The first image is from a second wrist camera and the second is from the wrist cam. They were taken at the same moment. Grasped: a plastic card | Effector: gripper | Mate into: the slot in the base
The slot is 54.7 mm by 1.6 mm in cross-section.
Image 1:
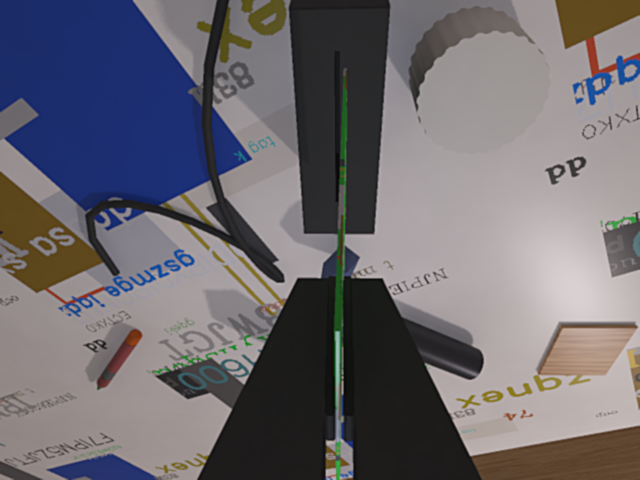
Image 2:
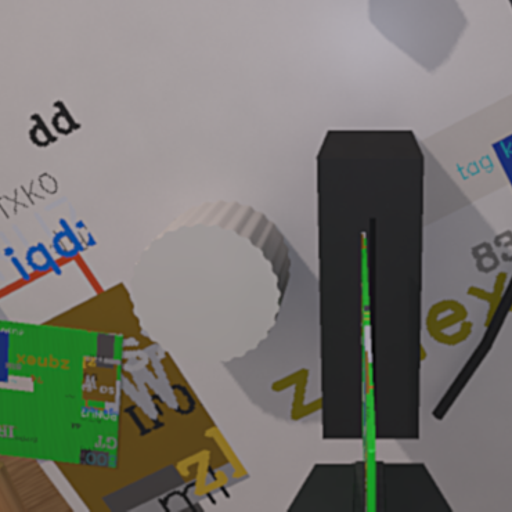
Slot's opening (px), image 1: (337, 135)
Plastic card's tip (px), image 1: (344, 153)
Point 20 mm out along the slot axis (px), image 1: (337, 169)
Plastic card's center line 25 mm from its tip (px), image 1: (343, 204)
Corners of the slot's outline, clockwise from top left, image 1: (334, 53), (340, 53), (339, 200), (335, 200)
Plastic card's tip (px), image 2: (363, 333)
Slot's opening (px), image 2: (372, 314)
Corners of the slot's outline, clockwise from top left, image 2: (369, 220), (375, 220), (375, 401), (369, 401)
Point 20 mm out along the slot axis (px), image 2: (373, 349)
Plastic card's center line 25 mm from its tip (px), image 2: (365, 385)
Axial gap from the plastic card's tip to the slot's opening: 11 mm
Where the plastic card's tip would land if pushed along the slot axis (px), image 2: (364, 314)
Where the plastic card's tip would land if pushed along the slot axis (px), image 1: (344, 135)

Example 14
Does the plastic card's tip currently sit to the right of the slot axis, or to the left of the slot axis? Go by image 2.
Left

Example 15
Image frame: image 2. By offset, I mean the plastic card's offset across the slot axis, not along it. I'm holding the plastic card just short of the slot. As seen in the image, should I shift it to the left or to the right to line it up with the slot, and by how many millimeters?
To the right, 2 mm

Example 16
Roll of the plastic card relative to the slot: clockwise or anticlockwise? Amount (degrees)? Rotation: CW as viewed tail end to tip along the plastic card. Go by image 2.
0°

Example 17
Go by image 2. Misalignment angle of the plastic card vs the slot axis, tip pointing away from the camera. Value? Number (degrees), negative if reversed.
1

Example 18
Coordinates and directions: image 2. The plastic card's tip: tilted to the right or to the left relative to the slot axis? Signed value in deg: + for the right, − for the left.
-1

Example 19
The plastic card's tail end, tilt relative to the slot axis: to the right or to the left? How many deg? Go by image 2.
1° right

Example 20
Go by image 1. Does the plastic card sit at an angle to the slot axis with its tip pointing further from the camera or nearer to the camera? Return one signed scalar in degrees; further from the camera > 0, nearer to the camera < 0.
-1
